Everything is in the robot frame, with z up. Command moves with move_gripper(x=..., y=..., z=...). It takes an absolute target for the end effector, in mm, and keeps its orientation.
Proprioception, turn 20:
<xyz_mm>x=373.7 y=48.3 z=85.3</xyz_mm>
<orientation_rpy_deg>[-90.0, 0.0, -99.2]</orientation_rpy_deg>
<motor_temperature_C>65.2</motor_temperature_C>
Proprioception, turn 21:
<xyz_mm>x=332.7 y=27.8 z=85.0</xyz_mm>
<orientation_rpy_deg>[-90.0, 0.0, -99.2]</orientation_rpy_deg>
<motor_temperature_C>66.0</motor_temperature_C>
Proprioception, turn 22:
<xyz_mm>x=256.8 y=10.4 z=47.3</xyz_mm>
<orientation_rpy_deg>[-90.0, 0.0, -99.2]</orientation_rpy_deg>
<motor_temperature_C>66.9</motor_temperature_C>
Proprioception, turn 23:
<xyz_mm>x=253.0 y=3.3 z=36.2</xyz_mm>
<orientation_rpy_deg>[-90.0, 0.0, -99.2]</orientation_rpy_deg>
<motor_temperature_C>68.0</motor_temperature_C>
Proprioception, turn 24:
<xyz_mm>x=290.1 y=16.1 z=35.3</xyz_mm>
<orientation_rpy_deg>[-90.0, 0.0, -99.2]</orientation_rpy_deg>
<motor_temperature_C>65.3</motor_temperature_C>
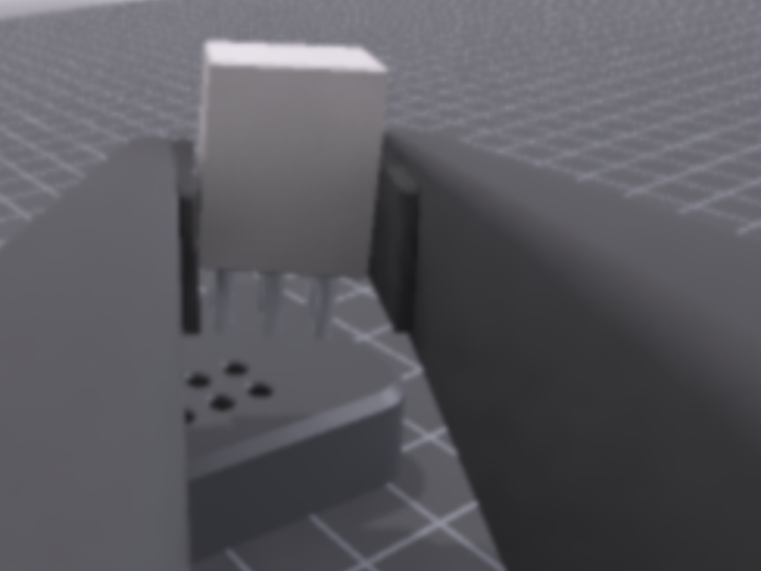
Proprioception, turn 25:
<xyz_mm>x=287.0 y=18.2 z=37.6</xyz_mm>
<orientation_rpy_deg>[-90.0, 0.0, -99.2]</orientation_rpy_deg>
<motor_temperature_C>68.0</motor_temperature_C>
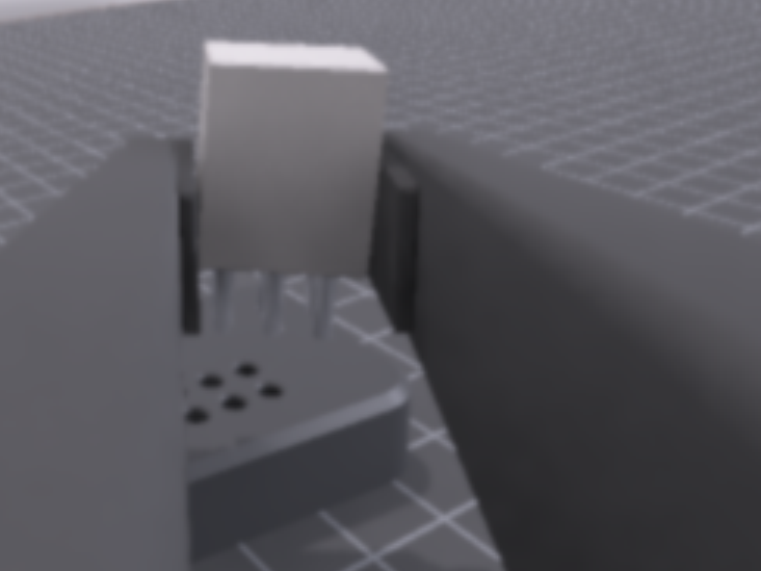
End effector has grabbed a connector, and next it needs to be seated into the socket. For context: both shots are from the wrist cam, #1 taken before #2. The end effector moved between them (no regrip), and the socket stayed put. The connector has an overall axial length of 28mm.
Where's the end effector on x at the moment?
287.0 mm

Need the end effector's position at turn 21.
x=332.7 y=27.8 z=85.0

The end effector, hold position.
move_gripper(x=287.0, y=18.2, z=37.6)
